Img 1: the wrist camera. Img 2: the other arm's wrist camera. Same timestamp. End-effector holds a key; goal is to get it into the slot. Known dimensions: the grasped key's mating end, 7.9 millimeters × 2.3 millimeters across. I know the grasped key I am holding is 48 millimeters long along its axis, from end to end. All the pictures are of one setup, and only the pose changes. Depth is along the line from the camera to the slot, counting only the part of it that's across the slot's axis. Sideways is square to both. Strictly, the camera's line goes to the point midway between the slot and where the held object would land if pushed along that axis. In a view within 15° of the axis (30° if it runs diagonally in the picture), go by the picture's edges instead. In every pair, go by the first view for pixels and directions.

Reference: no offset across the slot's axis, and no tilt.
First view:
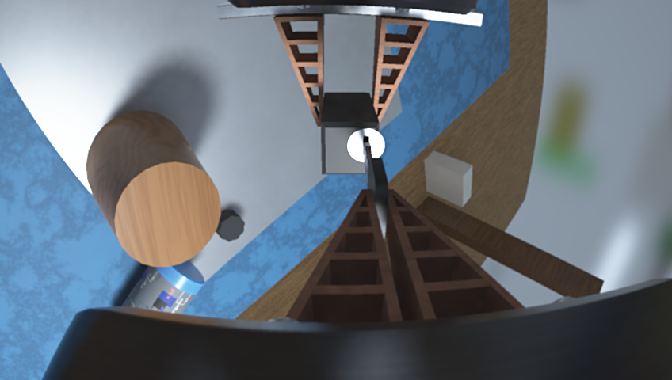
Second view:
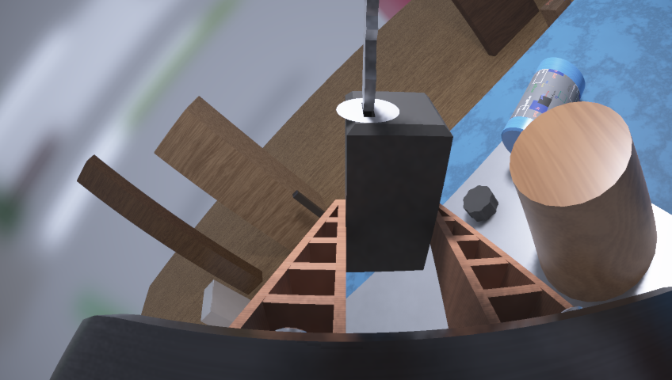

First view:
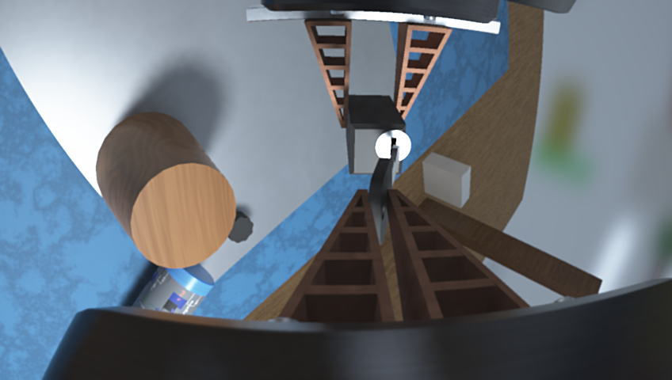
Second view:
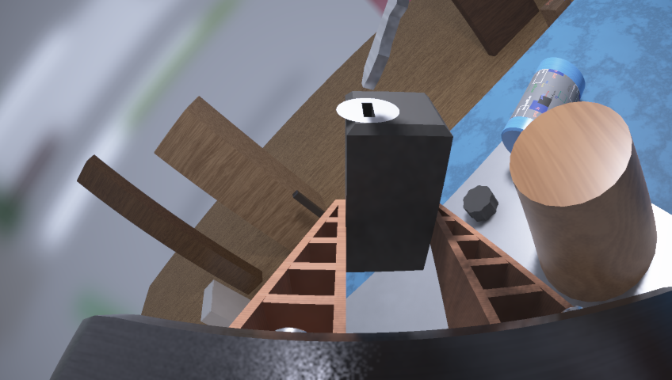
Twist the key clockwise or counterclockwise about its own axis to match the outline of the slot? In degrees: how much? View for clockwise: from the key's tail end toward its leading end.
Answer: clockwise, 4°
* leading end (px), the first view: (397, 148)
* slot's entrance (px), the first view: (393, 146)
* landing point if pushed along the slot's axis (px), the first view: (394, 142)
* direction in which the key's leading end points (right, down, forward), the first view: [0.26, -0.50, 0.83]

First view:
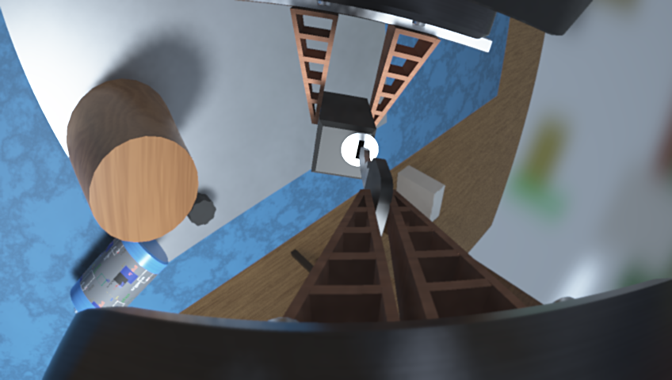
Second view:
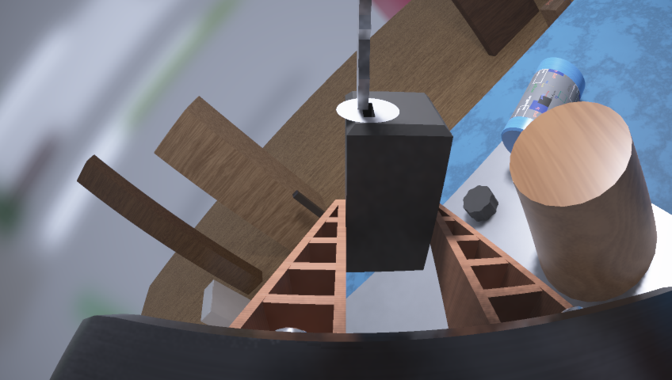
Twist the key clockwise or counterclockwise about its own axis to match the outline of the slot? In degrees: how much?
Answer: 0°
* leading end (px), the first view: (363, 150)
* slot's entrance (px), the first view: (359, 149)
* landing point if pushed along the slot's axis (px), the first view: (363, 150)
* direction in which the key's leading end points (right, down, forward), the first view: [-0.04, -0.48, 0.88]
